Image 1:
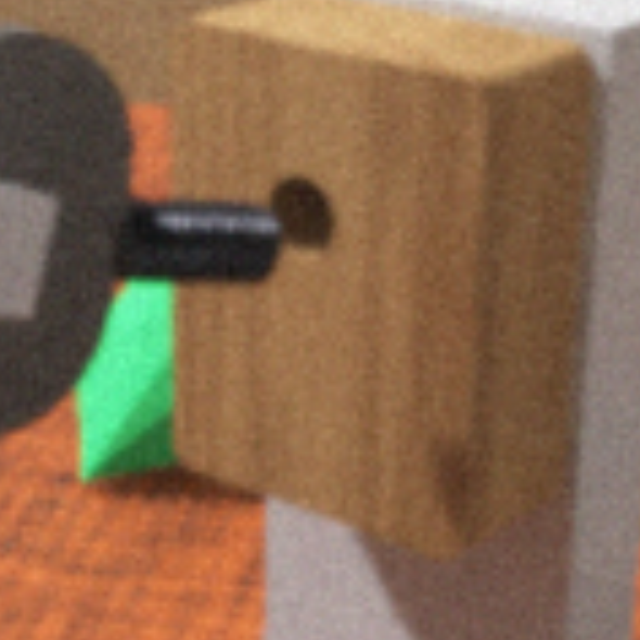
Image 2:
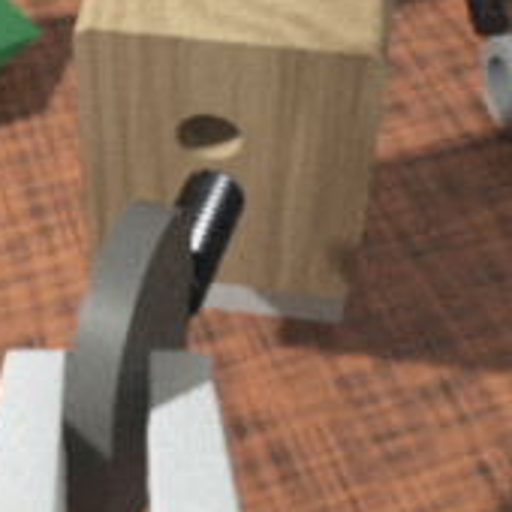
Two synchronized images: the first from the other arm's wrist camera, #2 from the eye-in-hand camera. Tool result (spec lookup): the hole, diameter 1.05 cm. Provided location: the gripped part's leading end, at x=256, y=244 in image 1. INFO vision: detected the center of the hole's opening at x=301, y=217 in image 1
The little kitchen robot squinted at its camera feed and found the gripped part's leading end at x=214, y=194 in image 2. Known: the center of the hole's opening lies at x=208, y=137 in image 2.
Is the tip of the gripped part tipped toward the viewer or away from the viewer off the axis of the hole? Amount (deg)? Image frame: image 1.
Toward, 3°
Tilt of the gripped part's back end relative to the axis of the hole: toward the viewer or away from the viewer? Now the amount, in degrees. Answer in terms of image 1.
Away, 3°
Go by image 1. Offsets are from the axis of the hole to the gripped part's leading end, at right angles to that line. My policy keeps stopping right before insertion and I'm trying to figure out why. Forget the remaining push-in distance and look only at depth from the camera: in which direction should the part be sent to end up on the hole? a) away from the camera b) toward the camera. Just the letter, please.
a
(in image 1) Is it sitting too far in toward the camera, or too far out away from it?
Too far in toward the camera
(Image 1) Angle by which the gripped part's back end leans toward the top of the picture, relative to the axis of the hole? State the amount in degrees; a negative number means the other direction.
17
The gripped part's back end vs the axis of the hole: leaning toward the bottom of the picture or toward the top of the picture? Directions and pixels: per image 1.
Up
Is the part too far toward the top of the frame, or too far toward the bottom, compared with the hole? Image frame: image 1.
Too far toward the bottom
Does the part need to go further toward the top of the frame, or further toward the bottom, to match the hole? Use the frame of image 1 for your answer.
Further toward the top
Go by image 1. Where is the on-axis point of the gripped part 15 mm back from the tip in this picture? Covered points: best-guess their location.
x=157, y=240
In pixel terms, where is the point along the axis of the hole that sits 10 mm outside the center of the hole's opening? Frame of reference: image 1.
x=248, y=237
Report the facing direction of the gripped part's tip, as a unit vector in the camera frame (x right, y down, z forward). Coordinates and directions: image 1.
[0.75, -0.02, 0.66]
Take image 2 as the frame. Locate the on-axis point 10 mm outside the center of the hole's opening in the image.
x=201, y=186
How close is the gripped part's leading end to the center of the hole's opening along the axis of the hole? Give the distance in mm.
11.1 mm
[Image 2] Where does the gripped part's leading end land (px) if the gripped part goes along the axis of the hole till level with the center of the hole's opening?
x=221, y=139
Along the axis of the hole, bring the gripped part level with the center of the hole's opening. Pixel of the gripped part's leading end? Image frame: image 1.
x=314, y=221
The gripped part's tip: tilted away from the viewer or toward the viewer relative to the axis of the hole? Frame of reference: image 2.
Away
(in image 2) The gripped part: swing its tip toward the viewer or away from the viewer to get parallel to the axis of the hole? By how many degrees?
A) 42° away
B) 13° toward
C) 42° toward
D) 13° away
B
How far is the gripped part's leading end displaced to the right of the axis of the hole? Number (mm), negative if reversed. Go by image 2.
2.0
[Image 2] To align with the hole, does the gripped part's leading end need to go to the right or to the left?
Left
